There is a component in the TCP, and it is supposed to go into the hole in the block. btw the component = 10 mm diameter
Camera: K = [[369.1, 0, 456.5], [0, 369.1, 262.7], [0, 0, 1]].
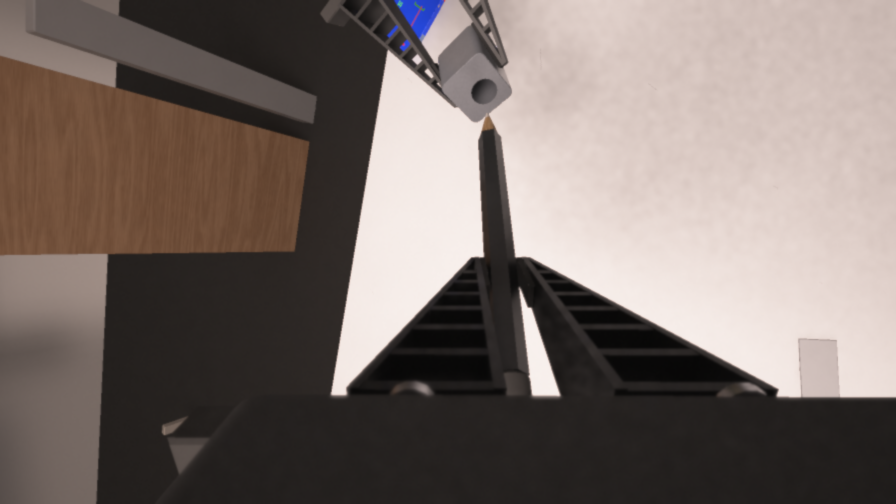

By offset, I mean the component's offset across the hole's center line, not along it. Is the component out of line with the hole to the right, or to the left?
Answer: left
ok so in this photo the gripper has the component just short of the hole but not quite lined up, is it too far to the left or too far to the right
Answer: too far to the left
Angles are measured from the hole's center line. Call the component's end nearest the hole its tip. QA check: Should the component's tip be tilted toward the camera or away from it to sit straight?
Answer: The tip should be tilted 4° toward the camera.
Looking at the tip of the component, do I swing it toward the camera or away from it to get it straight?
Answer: Toward
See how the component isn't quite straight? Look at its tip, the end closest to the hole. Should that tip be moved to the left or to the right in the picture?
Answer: Left
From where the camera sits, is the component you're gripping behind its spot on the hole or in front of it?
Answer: Behind
